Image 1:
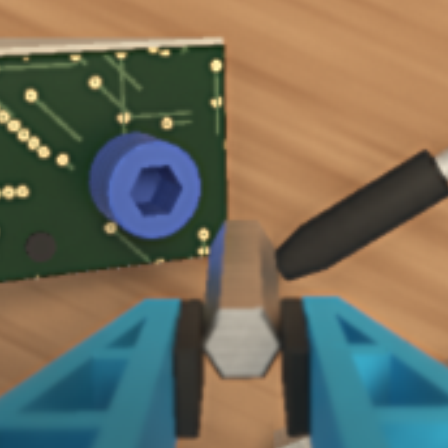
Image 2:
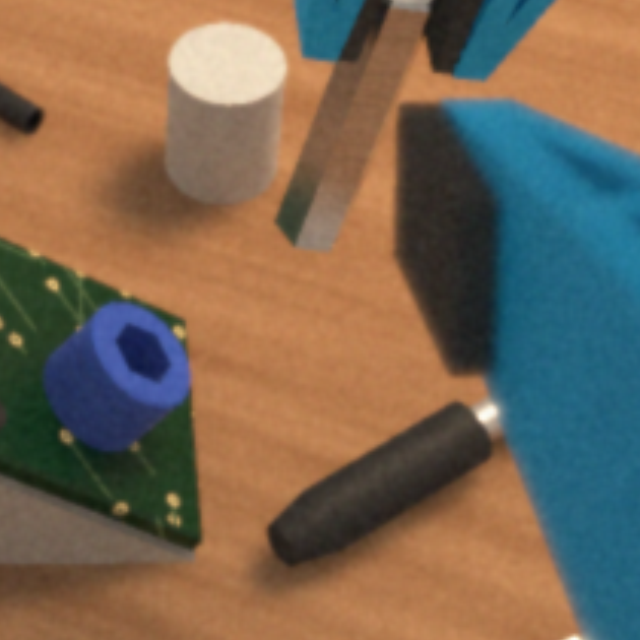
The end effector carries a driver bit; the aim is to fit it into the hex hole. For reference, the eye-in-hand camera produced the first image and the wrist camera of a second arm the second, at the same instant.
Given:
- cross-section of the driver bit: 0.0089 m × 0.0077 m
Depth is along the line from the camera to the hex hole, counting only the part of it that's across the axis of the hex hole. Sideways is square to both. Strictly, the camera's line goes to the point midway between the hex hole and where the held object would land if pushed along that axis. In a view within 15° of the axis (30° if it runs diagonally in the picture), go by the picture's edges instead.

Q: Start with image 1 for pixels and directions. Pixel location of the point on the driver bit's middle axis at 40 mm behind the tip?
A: [242, 341]

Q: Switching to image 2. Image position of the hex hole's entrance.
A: [143, 352]

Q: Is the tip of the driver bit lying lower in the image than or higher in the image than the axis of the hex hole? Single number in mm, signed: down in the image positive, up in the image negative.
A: 2

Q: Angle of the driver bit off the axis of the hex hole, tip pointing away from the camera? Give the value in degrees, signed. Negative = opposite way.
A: 15.0

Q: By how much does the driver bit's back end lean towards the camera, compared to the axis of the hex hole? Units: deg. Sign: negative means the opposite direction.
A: 15.0

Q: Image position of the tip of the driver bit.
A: [307, 229]

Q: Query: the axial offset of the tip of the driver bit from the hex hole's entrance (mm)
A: 33 mm

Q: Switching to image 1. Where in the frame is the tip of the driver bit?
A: [242, 246]

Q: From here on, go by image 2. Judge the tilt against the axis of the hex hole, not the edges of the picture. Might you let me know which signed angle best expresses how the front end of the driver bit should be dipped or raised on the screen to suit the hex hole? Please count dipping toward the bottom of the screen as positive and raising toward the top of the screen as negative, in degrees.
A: -18.4°

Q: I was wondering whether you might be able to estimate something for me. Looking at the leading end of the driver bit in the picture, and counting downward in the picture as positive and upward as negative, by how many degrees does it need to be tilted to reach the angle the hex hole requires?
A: -18.4°

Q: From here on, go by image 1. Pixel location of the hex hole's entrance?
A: [156, 191]

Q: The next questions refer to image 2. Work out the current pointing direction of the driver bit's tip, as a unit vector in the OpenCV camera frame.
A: [-0.18, 0.74, 0.65]

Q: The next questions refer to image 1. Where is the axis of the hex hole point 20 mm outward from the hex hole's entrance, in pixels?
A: [201, 215]

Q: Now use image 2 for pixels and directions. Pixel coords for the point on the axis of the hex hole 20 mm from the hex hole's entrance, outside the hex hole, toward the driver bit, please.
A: [237, 269]

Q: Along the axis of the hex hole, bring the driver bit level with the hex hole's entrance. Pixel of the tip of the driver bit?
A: [151, 367]

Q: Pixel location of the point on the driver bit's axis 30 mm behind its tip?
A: [377, 55]

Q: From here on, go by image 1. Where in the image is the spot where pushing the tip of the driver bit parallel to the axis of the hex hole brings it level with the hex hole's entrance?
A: [162, 202]

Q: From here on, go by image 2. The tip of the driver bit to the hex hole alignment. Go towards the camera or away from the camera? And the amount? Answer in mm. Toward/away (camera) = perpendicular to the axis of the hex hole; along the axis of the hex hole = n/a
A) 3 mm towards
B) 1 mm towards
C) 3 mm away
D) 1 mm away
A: D

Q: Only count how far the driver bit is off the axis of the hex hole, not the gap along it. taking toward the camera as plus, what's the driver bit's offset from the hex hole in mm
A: +1 mm
